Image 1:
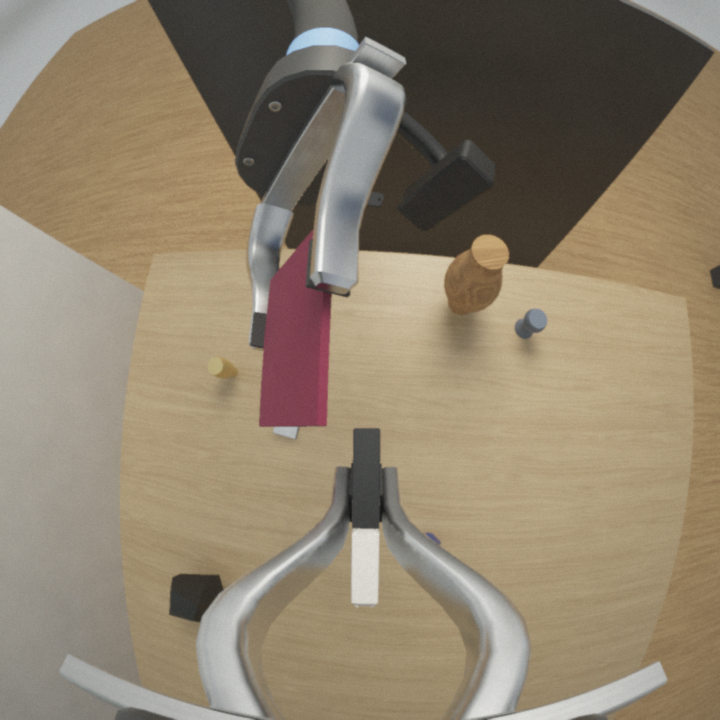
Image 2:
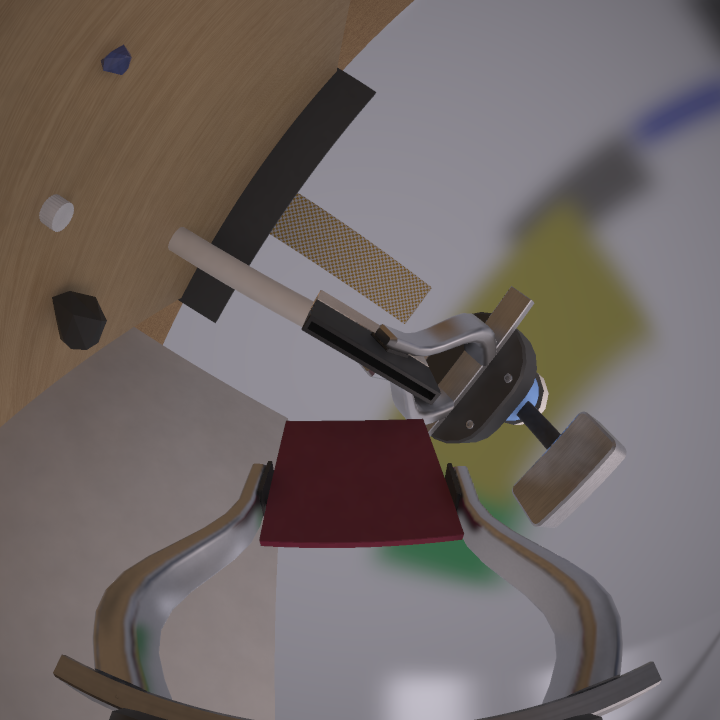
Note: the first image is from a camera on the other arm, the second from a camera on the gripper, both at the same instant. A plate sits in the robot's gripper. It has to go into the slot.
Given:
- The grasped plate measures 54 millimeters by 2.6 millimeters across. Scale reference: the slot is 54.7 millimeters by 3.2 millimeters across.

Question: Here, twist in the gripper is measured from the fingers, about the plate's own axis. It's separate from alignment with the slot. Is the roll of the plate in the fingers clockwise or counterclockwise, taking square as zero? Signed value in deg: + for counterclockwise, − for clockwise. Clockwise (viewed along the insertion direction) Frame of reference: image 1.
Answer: 0

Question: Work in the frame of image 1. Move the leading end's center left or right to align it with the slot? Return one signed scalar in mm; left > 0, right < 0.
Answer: -25.6

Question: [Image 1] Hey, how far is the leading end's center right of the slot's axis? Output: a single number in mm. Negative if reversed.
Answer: -25.6

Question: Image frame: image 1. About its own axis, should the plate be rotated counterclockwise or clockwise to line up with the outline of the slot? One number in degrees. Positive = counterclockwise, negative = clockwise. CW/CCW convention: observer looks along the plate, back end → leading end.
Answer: -32

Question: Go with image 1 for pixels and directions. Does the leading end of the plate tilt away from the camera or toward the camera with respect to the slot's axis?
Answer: Away

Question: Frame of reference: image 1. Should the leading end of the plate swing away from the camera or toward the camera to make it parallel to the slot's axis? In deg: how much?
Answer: Toward, 2 deg

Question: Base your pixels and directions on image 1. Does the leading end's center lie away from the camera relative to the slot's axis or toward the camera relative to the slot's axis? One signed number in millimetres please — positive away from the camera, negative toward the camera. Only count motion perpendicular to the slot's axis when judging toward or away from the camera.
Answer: -4.4
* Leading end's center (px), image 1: (285, 426)
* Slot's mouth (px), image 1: (366, 432)
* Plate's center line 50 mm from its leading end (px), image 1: (294, 275)
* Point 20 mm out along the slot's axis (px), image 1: (367, 371)
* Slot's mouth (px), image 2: (374, 363)
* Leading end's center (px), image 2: (354, 422)
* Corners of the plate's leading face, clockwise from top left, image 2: (286, 420), (423, 418), (422, 423), (286, 425)
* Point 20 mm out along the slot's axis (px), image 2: (378, 388)
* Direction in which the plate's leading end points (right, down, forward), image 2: [-0.05, -0.40, 0.92]
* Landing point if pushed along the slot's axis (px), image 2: (354, 421)
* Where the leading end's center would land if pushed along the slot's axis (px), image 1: (285, 429)

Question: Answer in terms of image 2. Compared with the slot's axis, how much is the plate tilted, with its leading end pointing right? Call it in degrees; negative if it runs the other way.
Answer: -1

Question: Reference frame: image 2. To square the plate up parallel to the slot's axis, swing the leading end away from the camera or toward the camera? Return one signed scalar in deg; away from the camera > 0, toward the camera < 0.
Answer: 1
